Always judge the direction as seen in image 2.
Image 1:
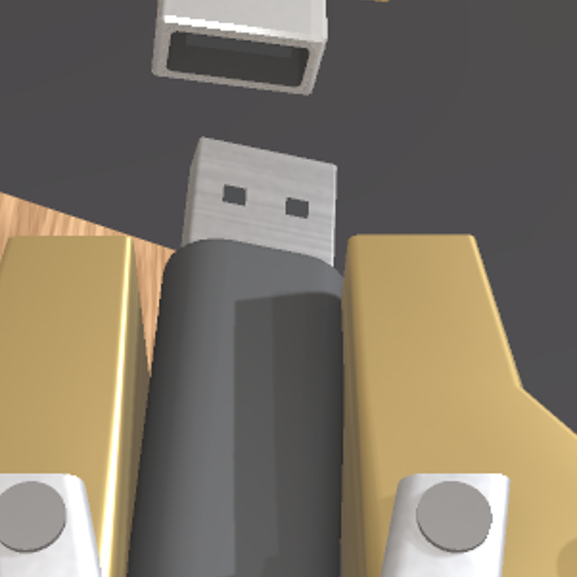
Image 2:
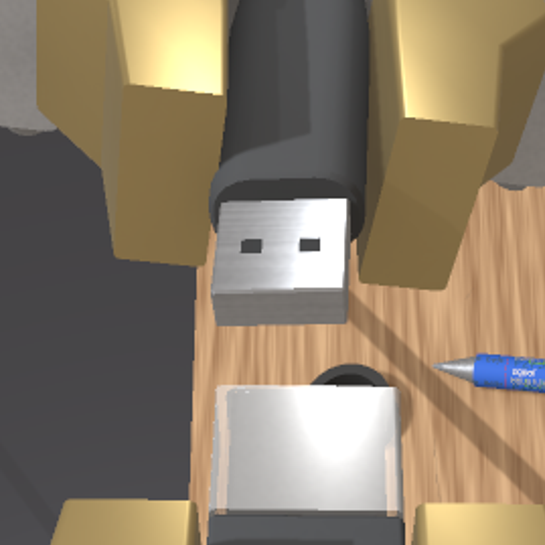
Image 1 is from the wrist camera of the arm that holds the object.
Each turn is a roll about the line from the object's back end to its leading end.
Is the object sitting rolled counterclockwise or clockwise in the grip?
counterclockwise
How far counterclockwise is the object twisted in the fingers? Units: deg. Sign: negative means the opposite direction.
+13
